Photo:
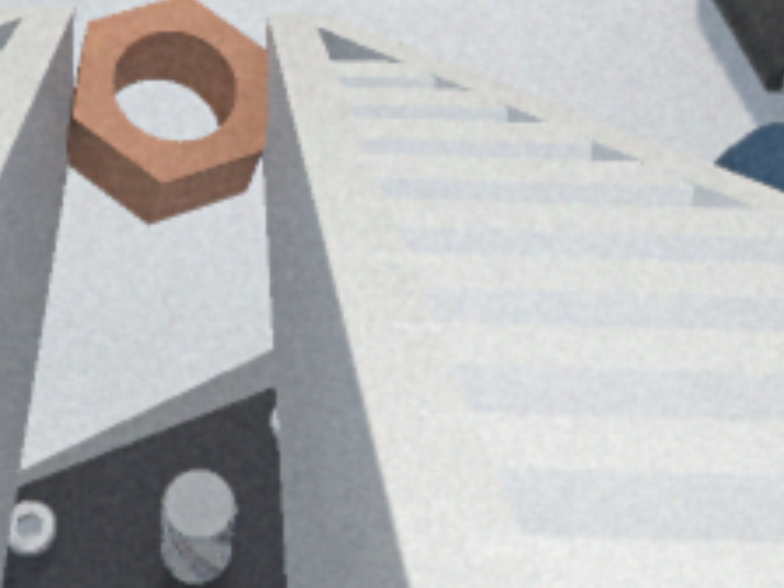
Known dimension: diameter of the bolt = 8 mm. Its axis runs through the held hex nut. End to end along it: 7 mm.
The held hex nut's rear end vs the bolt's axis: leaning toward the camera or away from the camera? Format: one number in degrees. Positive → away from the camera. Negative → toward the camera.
-1

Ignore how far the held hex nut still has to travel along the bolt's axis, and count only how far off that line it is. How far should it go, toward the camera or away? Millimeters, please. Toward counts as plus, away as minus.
+1 mm

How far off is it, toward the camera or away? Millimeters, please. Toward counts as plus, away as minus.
-1 mm

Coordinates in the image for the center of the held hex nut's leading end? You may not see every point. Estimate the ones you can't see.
[160, 132]

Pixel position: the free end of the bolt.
[199, 504]

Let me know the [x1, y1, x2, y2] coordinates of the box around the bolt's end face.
[163, 469, 235, 539]

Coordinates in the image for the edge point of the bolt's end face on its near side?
[198, 539]

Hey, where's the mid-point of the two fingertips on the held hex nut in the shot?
[169, 77]

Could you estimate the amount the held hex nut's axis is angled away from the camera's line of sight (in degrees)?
29°

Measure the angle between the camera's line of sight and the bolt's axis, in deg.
18°

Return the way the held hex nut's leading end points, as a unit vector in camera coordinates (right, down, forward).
[-0.17, 0.50, 0.85]

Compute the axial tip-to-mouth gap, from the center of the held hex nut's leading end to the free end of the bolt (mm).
78 mm

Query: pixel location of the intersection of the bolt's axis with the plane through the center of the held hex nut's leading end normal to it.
[223, 146]

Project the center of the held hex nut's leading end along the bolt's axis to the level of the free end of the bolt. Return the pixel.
[157, 494]
